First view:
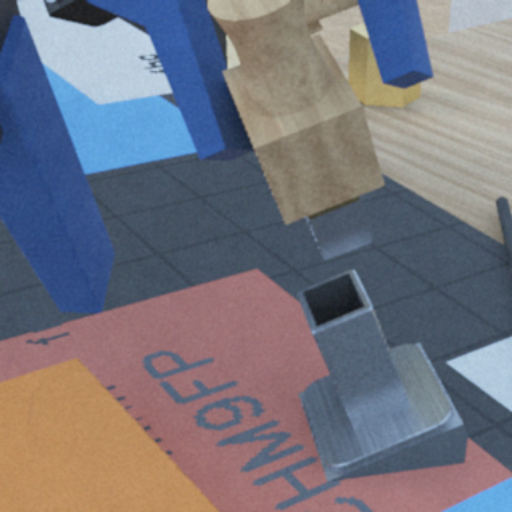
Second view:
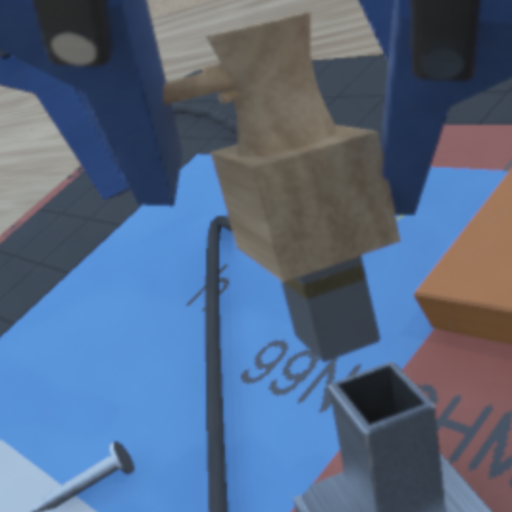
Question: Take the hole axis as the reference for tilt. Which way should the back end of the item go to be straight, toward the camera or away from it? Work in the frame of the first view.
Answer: Away from the camera, by 10°.
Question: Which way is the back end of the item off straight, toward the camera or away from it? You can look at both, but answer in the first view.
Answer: Toward the camera, by 10°.
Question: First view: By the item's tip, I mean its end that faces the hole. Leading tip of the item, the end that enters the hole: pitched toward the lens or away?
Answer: Away
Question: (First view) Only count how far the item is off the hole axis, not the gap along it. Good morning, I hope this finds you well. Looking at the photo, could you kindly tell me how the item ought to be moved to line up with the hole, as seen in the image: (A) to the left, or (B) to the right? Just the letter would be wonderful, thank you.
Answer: A
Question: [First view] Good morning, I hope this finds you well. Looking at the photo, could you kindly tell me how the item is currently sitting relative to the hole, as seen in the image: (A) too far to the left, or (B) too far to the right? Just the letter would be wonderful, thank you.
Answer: B
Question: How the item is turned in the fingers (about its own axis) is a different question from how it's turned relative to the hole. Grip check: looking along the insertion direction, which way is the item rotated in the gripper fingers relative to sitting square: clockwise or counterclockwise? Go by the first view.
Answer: Counterclockwise
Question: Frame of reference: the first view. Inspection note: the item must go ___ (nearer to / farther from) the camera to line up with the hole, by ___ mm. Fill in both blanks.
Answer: Nearer to, 0.7 mm
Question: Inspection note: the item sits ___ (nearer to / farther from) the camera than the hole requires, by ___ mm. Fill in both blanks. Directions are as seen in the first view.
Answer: Farther from, 0.7 mm
